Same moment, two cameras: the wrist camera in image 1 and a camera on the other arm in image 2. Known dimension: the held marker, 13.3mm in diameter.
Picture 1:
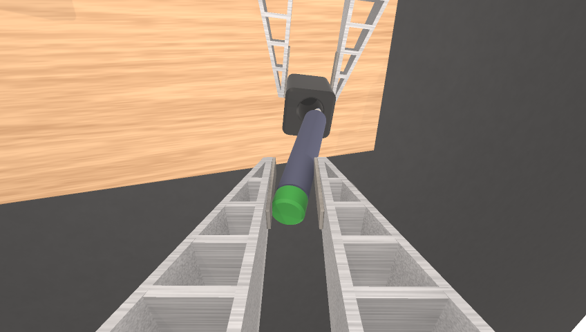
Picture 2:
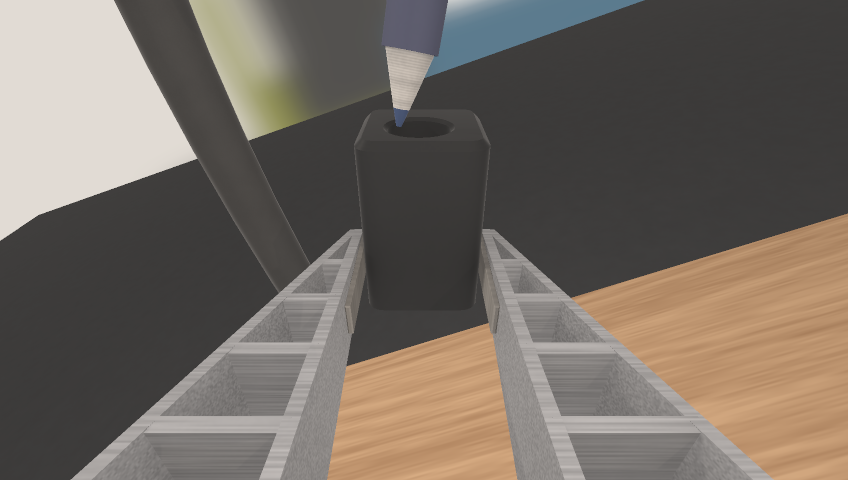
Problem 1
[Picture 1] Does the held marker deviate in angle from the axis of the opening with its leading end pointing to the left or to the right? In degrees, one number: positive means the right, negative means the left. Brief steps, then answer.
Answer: Leading end at [318, 108]
50 mm back along its center line: [306, 149]
If it were straight, that would be at [326, 139]
The difference has a component of 21.8 px to the left
At about 2.05 px/mm, that's 21.8 / 2.05 = 10.6 mm
Its rear end leans asin(10.6 / 50) = 12° that way, so its leading end points to the right
Answer: 12
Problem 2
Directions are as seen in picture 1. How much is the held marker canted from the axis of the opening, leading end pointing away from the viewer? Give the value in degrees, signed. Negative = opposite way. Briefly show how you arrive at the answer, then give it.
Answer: Leading end at [318, 108]
50 mm back along its center line: [306, 149]
If it were straight, that would be at [326, 139]
The difference has a component of 6.7 px away from the viewer
At about 1.86 px/mm, that's 6.7 / 1.86 = 3.6 mm
Its rear end leans asin(3.6 / 50) = 4° that way, so its leading end points toward the viewer
Answer: -4
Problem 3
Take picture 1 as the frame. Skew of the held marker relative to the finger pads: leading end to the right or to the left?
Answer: Right
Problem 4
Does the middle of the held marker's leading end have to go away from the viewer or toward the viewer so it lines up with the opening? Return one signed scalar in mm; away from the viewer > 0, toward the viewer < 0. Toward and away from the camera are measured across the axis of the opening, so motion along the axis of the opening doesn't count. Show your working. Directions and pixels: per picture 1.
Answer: Picture 1: leading end at [318, 108], opening at [310, 110]
Picture 2: leading end at [398, 126], opening at [419, 126]
Let g be the gap along the axis, d the offset away from picture 1's camera, and s the offset to the right in picture 1
s ≈ 5.4 mm
In picture 1 it looks -0.4 mm out along the axis: 0.3 g + 0.95 d - 0.05 s = -0.4
In picture 2 it looks 0.1 mm out along the axis: 0.96 g + 0.26 d - 0.09 s = 0.1
Solving: g = 0.7 mm, d = -0.4 mm
Answer: 0.4
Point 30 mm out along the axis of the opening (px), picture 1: [313, 127]
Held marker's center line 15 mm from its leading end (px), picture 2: [408, 60]
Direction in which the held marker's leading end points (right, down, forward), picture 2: [-0.18, 0.89, 0.42]
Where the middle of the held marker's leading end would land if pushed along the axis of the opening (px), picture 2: [398, 129]
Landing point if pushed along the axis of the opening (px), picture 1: [318, 108]
